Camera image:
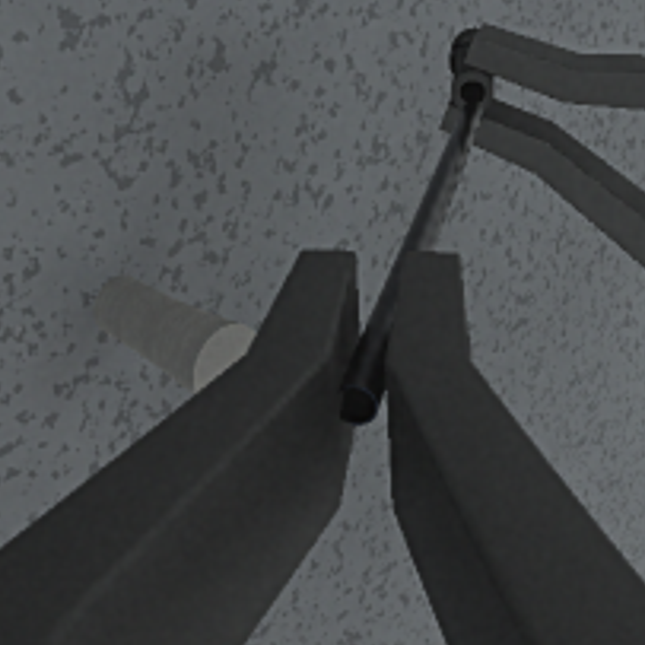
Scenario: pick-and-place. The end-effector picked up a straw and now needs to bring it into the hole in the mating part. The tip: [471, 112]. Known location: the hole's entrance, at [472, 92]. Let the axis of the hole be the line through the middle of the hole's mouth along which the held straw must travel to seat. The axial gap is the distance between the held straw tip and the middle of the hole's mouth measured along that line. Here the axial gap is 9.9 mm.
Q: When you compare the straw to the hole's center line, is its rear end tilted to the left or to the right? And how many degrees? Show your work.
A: Tip at [471, 112]
50 mm back along its center line: [451, 164]
If it were straight, that would be at [468, 181]
The difference has a component of 17.9 px to the left
At about 4.62 px/mm, that's 17.9 / 4.62 = 3.9 mm
Its rear end leans asin(3.9 / 50) = 4° that way, so its tip points to the right
Final answer: 4 deg left

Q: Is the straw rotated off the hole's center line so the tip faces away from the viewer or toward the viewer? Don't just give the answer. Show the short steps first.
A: Tip at [471, 112]
50 mm back along its center line: [451, 164]
If it were straight, that would be at [468, 181]
The difference has a component of 16.0 px toward the viewer
At about 4.31 px/mm, that's 16.0 / 4.31 = 3.7 mm
Its rear end leans asin(3.7 / 50) = 4° that way, so its tip points away from the viewer
Final answer: Away
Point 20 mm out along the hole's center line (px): [471, 115]
